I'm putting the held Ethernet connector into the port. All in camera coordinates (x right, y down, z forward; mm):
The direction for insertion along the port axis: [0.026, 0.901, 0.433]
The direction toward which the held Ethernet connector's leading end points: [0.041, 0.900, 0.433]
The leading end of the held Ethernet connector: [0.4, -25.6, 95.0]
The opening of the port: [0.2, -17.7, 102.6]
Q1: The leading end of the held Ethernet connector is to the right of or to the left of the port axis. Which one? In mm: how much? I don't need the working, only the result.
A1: 0.4 mm right
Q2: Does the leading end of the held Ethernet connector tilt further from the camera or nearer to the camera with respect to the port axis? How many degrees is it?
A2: 0°
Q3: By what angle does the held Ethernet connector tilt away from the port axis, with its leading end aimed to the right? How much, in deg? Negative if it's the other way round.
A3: +1
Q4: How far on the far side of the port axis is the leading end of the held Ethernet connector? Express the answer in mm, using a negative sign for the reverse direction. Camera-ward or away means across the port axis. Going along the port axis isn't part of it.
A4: -3.5
